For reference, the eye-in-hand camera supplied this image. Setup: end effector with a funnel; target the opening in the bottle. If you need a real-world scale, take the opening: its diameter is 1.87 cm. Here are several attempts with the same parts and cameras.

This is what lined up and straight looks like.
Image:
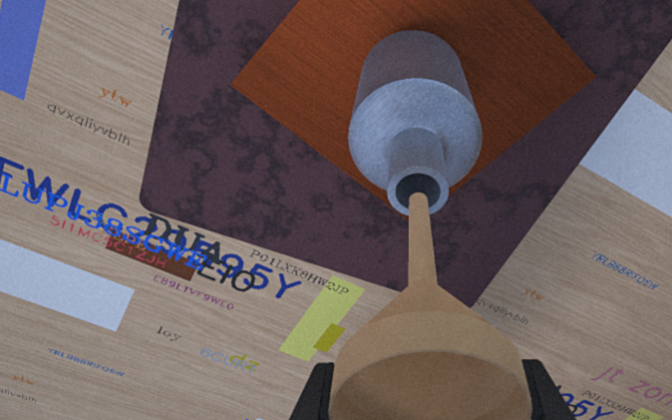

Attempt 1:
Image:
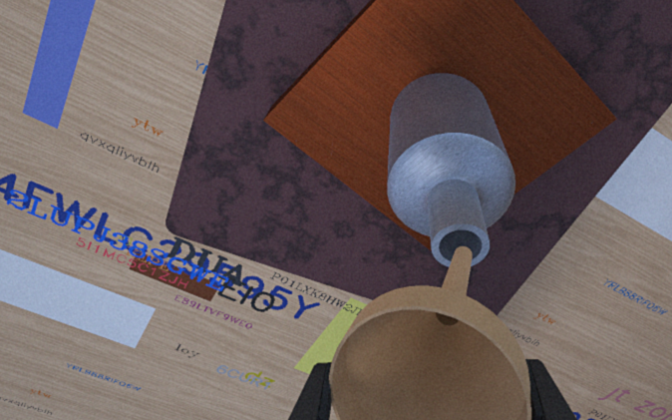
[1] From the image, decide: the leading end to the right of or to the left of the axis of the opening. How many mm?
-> 0.6 mm right
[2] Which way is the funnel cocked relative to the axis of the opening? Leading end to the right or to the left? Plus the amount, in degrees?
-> 10° right
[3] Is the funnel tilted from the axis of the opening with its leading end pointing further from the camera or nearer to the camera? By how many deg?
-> 21° further
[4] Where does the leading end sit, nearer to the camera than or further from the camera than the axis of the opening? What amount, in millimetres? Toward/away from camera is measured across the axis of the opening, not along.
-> 3.5 mm nearer
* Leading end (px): (463, 254)
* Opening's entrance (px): (460, 246)
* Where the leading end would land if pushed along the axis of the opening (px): (460, 240)
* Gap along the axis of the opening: 8.9 mm
